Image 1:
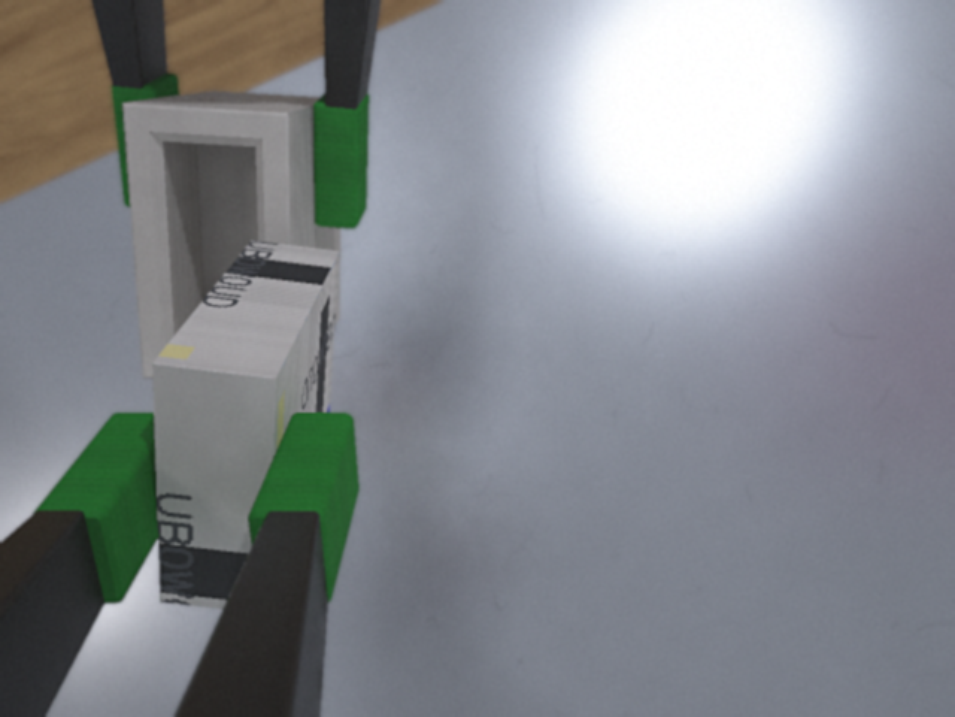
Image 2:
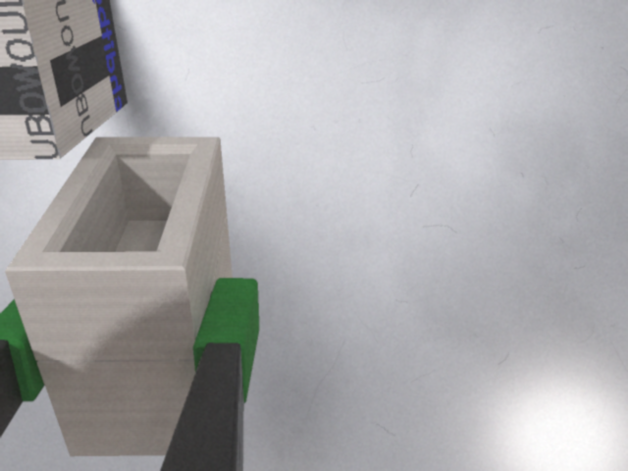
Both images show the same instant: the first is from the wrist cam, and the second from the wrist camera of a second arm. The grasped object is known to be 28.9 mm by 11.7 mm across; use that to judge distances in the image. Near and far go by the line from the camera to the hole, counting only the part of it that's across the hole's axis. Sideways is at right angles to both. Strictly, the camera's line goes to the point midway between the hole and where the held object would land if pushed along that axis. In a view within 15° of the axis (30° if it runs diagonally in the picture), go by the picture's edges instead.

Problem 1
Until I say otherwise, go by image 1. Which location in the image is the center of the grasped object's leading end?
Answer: [291, 343]
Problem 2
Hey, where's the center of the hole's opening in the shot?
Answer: [210, 253]
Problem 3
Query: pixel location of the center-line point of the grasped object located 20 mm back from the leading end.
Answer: [257, 412]
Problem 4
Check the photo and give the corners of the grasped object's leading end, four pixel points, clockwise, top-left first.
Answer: [251, 240], [339, 251], [328, 437], [248, 428]
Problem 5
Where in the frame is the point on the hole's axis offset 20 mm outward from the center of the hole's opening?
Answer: [156, 288]
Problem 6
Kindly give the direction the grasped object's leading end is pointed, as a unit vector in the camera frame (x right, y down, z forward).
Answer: [0.02, -0.42, 0.91]
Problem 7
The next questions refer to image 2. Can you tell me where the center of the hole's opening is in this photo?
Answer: [131, 190]
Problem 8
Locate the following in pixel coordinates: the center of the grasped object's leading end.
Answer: [63, 128]
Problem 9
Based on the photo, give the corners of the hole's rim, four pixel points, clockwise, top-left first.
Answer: [114, 147], [189, 147], [154, 246], [55, 246]
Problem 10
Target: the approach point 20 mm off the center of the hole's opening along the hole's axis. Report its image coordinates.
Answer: [107, 60]
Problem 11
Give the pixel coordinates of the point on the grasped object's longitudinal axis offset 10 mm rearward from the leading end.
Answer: [48, 65]
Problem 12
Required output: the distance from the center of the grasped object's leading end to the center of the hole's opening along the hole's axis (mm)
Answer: 5.4
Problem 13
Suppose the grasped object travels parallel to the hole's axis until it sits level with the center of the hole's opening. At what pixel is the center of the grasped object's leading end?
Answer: [70, 158]
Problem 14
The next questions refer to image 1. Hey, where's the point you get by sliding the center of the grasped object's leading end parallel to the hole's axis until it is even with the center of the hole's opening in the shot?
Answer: [300, 332]
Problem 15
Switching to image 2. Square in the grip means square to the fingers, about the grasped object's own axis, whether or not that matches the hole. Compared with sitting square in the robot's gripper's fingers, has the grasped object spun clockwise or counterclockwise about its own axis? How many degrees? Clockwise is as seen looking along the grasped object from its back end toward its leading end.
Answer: 8° clockwise
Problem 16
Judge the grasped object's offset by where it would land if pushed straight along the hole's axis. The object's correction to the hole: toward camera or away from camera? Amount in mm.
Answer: Toward camera, 14.7 mm.
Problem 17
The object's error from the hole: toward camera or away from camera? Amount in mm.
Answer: Away from camera, 14.7 mm.
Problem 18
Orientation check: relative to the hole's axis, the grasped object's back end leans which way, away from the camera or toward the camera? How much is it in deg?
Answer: 6° away
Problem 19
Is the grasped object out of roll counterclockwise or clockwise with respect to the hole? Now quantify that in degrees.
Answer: 4° clockwise
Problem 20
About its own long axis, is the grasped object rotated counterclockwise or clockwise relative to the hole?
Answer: clockwise
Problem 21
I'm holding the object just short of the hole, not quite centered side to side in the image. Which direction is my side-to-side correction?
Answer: Rightward.
